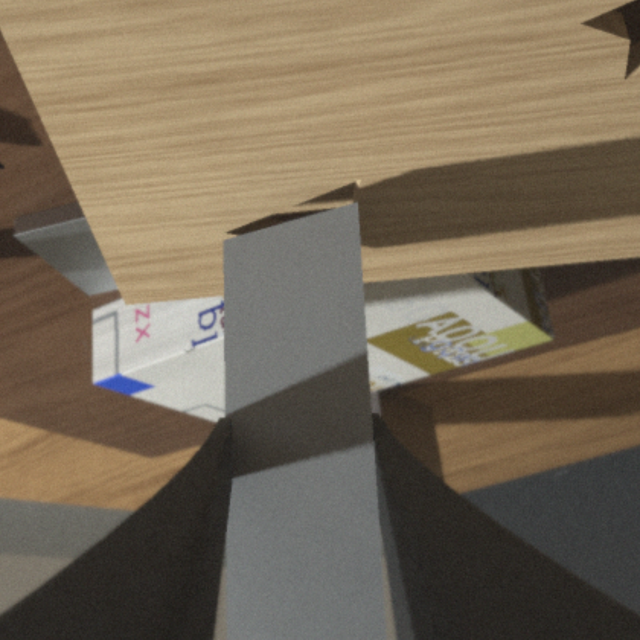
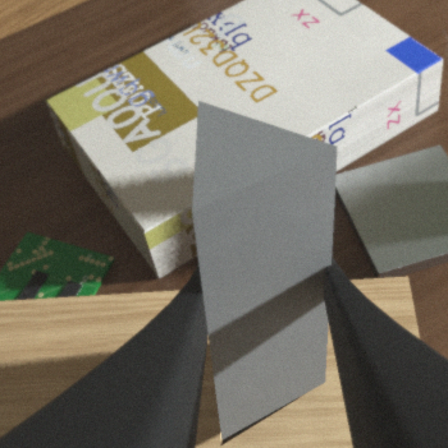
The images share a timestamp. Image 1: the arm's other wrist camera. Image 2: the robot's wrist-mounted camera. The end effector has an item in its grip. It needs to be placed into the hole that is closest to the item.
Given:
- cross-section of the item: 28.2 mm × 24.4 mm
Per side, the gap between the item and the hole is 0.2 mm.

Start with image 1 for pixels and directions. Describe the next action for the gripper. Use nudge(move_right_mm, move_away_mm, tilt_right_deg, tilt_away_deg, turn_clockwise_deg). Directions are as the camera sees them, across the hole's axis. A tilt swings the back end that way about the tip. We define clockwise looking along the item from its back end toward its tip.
nudge(0.7, 1.0, 4, -4, 0)
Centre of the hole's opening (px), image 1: (312, 224)
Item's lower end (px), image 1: (310, 236)
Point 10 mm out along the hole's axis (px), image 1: (317, 271)
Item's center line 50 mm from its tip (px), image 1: (322, 510)
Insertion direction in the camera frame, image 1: [-0.06, -0.90, 0.43]
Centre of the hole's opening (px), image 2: (254, 385)
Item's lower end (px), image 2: (256, 383)
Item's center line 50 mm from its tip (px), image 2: (248, 248)
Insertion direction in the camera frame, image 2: [0.14, 0.68, 0.72]
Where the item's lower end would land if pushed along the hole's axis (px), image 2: (257, 389)
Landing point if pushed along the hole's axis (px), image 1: (308, 222)
